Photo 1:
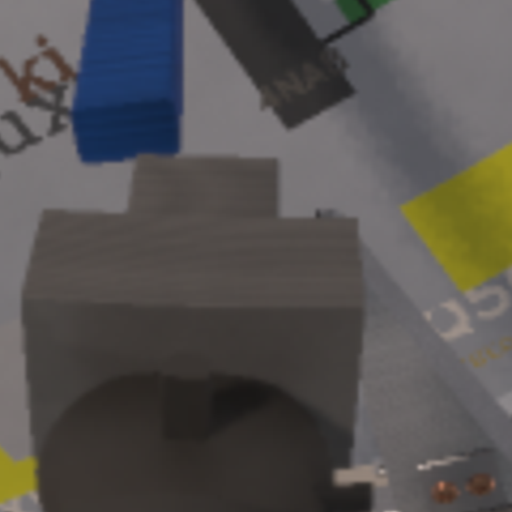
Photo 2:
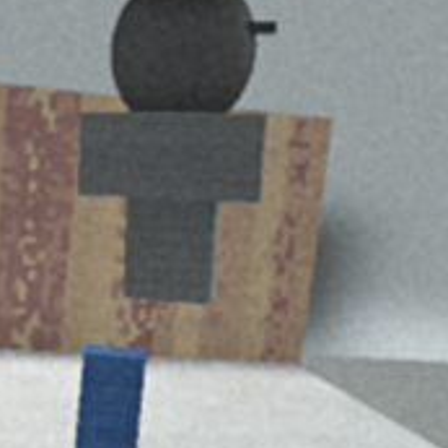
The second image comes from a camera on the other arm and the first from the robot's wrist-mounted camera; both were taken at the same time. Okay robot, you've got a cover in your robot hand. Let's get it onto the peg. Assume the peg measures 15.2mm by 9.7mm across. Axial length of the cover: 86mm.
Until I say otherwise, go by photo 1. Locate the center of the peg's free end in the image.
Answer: (126, 132)
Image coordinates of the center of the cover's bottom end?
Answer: (206, 195)
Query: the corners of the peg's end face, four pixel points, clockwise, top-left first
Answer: (68, 109), (173, 97), (183, 154), (80, 165)
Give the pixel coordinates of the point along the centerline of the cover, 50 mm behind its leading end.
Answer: (186, 453)
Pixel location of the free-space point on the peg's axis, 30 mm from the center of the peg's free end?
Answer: (116, 242)
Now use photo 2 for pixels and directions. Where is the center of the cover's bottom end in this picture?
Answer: (169, 295)
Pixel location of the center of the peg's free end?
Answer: (115, 350)
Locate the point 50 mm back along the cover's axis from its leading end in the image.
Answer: (180, 64)
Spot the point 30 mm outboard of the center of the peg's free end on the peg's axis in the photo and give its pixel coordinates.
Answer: (128, 223)
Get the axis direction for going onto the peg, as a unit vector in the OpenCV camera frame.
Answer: [-0.08, 0.99, 0.14]
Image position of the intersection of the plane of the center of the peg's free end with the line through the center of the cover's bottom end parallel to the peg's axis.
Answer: (162, 359)
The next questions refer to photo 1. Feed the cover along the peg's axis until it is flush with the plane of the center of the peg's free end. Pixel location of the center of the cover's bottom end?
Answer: (205, 142)
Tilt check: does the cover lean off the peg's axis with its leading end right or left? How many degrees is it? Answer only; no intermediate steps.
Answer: right, 3°
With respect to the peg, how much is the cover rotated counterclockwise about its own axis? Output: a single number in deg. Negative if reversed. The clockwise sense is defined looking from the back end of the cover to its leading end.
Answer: -9
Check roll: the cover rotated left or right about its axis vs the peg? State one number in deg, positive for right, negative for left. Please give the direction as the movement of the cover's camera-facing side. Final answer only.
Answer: 9
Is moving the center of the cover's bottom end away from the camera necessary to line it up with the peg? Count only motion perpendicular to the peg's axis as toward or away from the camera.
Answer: no
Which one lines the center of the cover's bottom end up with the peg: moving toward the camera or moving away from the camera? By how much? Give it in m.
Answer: toward, 0.0013 m
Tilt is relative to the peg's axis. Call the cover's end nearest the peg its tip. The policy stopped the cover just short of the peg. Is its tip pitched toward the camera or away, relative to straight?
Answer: Its tip is pitched toward the camera.
